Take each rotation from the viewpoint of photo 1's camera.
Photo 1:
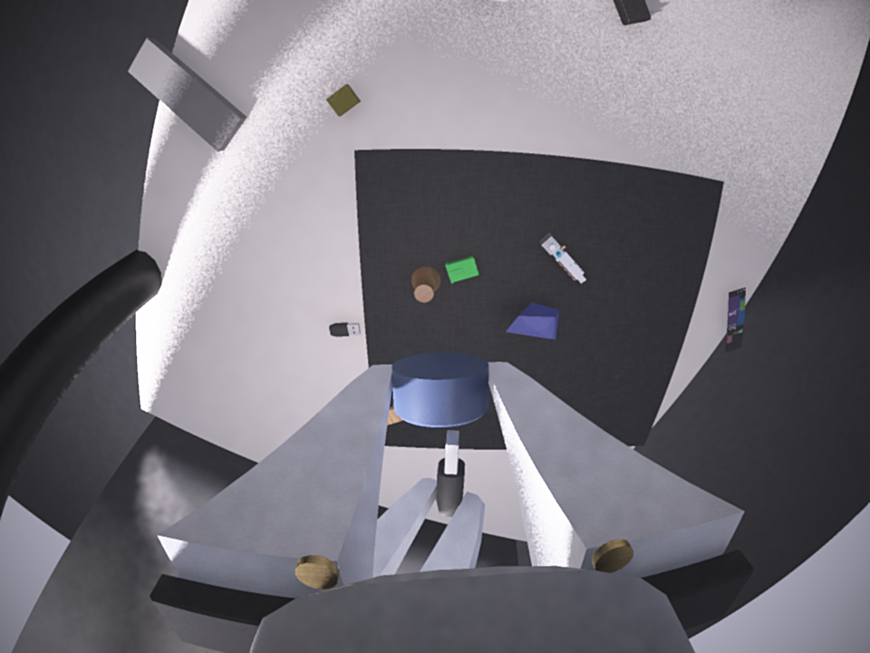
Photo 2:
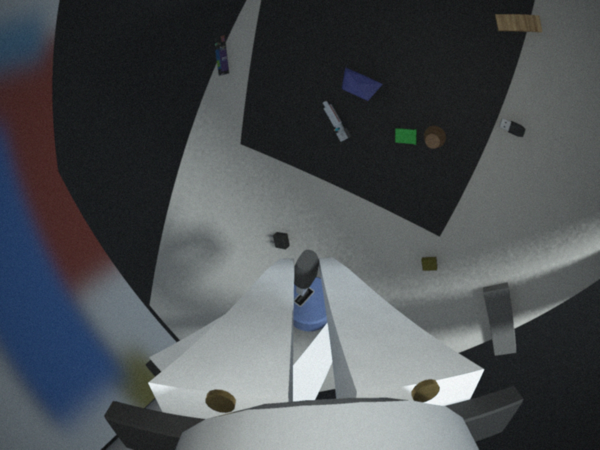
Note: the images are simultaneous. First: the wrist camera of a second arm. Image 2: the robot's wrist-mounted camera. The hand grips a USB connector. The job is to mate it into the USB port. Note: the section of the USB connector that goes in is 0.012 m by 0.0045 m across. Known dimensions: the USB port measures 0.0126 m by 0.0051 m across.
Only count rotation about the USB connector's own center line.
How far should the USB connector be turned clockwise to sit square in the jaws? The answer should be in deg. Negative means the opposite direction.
31.4

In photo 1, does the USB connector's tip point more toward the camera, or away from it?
toward

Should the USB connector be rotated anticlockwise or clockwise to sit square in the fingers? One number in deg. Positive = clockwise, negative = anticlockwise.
31.4
